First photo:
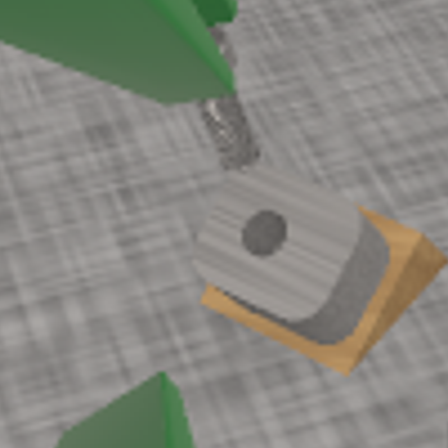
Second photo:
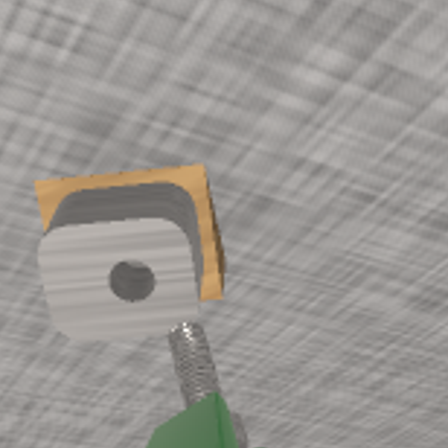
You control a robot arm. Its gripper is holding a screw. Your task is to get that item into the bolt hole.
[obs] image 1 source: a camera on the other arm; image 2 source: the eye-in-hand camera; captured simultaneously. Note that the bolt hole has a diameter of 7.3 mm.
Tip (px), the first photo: (241, 160)
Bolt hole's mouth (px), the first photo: (264, 233)
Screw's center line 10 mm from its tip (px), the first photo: (221, 109)
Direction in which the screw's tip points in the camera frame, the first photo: [0.29, 0.73, 0.62]
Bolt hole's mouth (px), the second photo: (131, 281)
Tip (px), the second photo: (185, 333)
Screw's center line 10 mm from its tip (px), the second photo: (199, 385)
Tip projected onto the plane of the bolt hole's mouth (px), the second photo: (187, 322)
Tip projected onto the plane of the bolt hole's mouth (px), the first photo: (249, 168)
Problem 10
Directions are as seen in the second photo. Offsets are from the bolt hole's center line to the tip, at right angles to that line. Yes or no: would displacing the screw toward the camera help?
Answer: Yes
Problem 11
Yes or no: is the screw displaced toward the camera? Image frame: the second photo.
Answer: No
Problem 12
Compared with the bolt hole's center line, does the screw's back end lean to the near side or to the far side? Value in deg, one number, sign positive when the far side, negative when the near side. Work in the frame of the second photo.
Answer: 21
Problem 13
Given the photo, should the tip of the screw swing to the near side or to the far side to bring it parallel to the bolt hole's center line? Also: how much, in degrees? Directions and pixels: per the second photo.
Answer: 21 degrees to the far side
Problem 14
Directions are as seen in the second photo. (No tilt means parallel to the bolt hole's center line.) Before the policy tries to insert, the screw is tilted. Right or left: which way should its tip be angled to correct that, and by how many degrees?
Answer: Right, 20 degrees
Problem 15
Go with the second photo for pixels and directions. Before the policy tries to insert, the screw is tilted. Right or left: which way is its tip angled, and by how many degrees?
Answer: Left, 20 degrees
